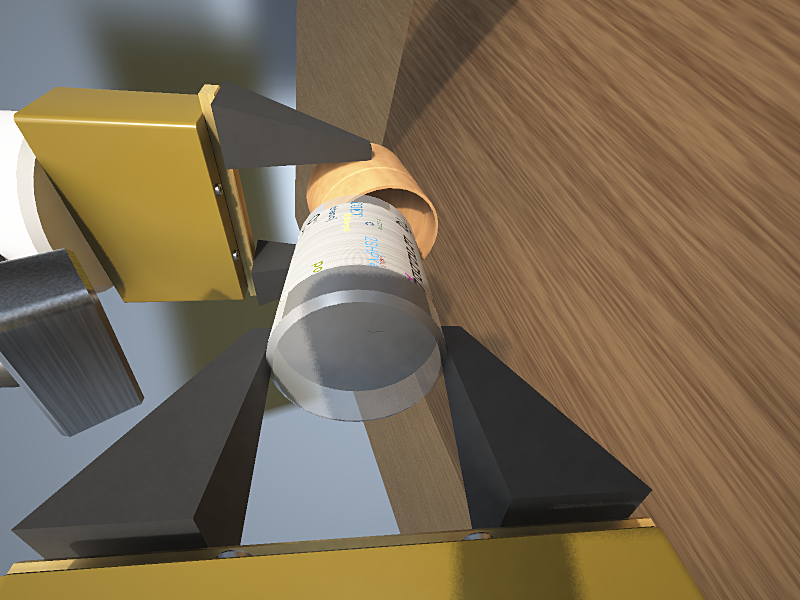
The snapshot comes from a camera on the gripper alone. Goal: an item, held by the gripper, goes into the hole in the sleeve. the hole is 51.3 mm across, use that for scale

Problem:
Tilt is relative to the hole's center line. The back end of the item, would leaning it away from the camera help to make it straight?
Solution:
Yes

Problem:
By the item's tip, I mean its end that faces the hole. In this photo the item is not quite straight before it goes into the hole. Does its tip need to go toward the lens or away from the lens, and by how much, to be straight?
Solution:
Toward the lens, 16°

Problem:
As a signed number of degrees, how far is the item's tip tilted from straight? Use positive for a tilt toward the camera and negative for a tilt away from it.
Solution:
-16°

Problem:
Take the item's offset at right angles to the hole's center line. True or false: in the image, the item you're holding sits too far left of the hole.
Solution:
True

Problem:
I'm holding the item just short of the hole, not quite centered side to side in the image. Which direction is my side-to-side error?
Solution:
Leftward.

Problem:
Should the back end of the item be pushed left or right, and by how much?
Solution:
Right, 10°

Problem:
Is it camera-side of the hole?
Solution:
Yes.

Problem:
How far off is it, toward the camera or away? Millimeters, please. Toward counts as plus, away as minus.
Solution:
+11 mm
